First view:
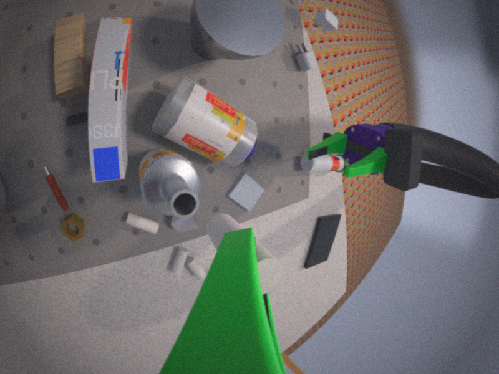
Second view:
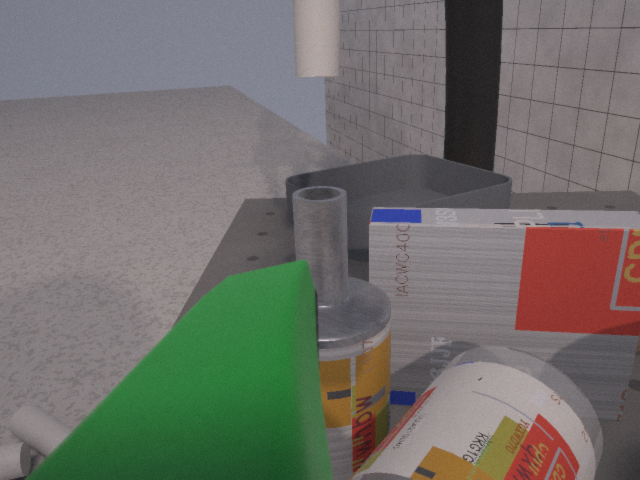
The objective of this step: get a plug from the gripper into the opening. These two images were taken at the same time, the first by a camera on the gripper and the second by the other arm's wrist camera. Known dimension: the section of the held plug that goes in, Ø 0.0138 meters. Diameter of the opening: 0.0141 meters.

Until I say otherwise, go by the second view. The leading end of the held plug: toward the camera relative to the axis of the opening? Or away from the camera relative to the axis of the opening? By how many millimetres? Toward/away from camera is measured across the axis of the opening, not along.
toward, 6 mm
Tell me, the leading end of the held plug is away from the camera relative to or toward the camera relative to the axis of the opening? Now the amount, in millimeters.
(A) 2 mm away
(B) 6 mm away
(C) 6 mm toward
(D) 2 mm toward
C
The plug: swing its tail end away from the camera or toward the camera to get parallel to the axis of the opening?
toward
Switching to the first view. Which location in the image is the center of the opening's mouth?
(184, 204)
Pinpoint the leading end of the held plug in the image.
(220, 227)
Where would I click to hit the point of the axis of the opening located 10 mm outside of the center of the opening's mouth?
(189, 210)
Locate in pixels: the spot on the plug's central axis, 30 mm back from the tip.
(251, 266)
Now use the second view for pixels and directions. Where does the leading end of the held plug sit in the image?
(317, 76)
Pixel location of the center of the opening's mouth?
(319, 193)
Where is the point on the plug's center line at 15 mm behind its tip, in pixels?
(316, 23)
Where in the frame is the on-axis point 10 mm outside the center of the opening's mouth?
(318, 164)
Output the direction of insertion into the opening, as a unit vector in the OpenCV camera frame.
[0.03, 0.93, 0.37]
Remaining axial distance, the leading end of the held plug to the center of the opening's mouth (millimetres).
38 mm
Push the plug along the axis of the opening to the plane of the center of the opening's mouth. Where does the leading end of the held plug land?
(321, 199)
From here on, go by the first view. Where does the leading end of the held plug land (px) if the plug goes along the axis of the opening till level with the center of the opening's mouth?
(194, 200)
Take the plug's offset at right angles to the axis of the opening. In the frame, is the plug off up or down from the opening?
up
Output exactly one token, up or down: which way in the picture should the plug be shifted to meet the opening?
down
